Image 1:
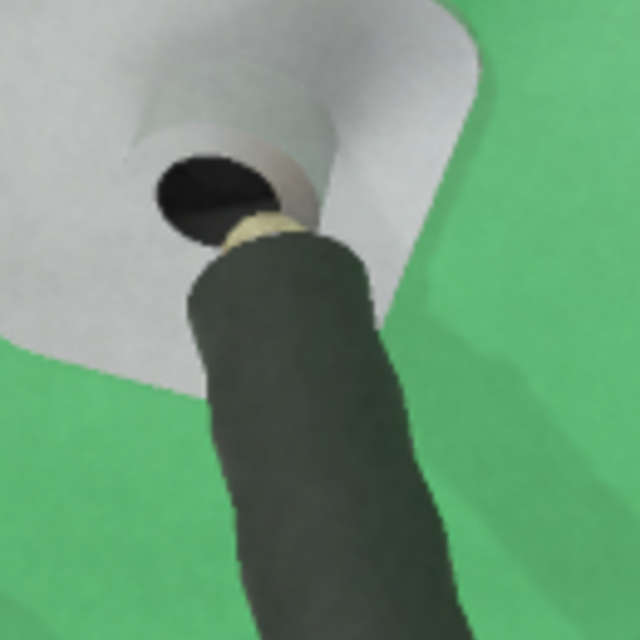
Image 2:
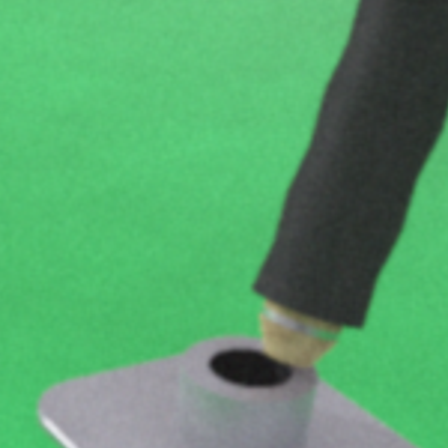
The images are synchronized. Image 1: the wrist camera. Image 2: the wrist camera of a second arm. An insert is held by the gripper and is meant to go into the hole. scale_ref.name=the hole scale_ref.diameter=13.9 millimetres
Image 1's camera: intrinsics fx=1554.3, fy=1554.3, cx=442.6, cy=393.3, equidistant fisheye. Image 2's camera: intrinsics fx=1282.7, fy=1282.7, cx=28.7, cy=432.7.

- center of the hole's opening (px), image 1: (217, 203)
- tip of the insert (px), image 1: (264, 240)
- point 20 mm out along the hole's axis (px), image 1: (177, 340)
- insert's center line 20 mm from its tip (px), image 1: (298, 378)
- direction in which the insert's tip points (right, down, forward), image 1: [-0.25, -0.75, 0.61]
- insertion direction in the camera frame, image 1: [0.10, -0.76, 0.64]
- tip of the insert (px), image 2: (287, 358)
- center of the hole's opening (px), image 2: (250, 367)
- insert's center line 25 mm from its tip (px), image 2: (343, 213)
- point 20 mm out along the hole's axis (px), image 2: (267, 256)
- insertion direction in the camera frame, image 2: [-0.04, 0.85, 0.53]
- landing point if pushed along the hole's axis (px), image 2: (286, 366)
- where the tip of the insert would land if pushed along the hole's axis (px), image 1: (266, 230)
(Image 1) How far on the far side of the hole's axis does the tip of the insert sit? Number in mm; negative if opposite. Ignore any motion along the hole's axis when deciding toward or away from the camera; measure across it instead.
2.0
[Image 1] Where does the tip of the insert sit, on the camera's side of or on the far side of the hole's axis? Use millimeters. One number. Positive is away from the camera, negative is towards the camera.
2.0
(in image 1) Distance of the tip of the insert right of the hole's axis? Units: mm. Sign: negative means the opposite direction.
5.9
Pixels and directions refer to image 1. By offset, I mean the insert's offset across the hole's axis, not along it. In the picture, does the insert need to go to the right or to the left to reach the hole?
It needs to go to the left.
